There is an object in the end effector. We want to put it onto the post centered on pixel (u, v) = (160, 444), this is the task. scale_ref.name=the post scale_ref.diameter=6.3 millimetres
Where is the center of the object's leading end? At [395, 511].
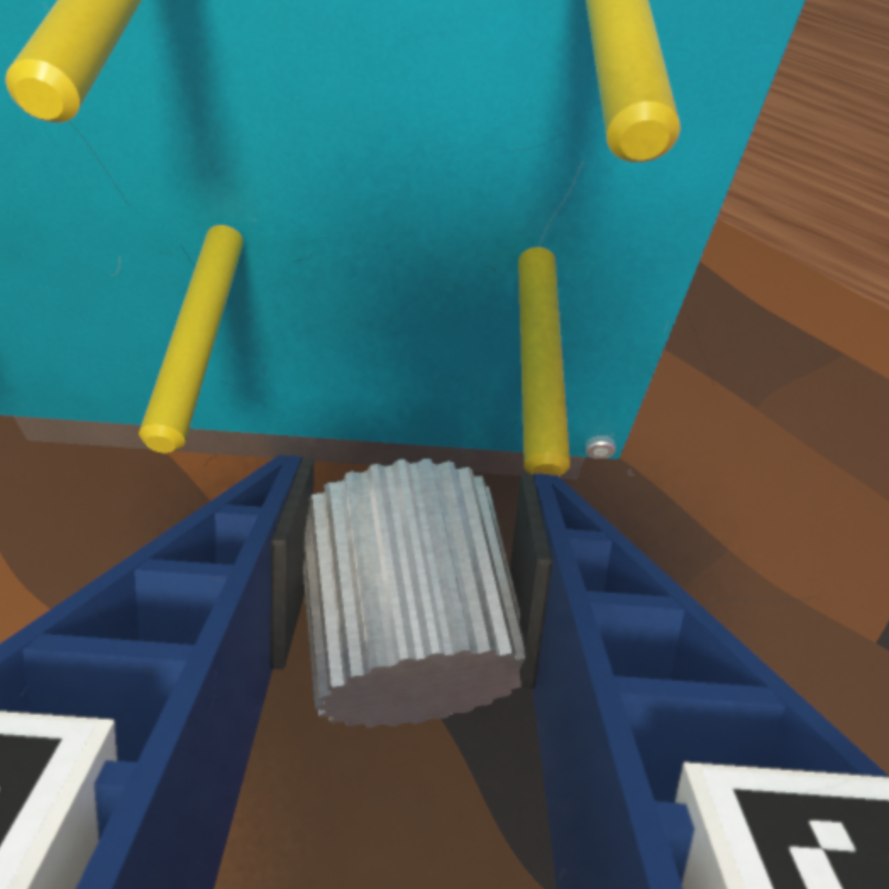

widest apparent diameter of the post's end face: 31 px
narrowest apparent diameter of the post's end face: 16 px
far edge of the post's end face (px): [160, 452]
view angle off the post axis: 58°
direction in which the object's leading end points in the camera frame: [-0.17, -0.78, 0.61]
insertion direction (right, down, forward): [0.06, -0.76, 0.64]
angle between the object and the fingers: 34°
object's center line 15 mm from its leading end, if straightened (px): [385, 620]
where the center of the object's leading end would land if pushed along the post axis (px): [399, 461]
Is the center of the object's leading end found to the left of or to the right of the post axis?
right
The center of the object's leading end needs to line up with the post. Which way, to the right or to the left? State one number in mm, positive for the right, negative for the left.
-33
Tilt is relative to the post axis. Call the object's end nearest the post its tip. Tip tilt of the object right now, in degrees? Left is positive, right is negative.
+13°
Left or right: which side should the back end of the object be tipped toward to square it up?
Left
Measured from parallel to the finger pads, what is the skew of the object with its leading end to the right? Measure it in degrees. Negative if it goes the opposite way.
-13
